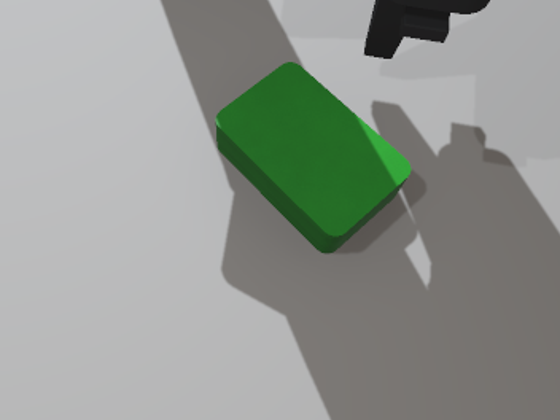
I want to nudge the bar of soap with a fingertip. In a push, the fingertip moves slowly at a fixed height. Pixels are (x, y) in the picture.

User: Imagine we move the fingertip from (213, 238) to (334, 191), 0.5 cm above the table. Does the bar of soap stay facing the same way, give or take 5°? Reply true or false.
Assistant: false

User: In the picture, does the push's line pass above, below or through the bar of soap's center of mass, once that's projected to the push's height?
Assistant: Below it

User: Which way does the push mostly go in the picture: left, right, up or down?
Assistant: right
